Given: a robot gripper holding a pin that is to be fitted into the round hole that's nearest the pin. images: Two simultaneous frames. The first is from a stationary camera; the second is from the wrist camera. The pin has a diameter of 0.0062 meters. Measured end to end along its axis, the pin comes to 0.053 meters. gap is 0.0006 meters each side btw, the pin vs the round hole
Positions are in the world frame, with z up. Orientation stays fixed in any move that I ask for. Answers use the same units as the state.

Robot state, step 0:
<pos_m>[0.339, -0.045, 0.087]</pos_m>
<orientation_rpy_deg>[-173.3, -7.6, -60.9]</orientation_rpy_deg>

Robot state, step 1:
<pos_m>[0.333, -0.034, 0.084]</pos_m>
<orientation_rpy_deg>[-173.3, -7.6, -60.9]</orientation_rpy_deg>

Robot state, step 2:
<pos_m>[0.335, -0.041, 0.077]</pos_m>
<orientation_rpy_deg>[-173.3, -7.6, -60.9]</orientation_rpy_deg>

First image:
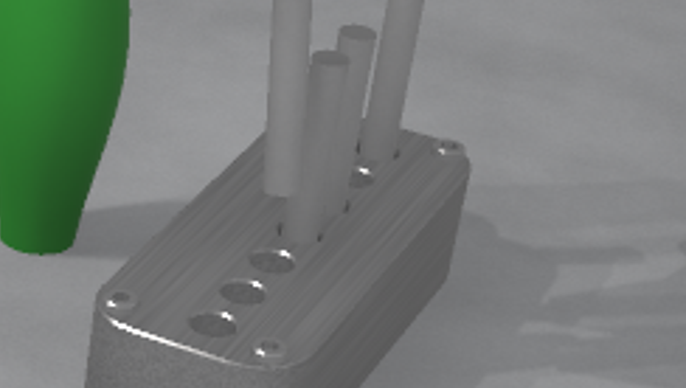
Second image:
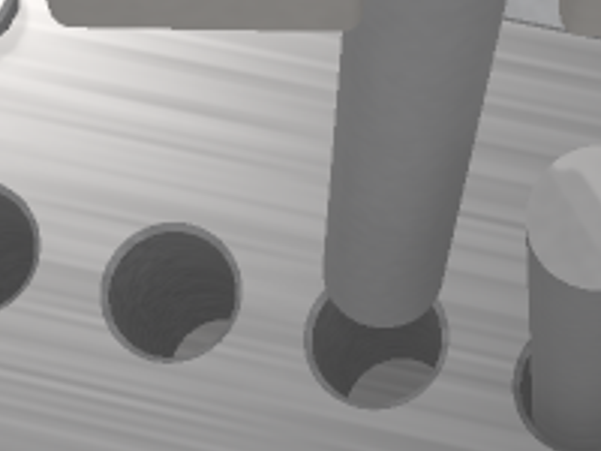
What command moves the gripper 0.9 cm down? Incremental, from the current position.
[0.000, 0.000, -0.009]

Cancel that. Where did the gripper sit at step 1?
[0.333, -0.034, 0.084]
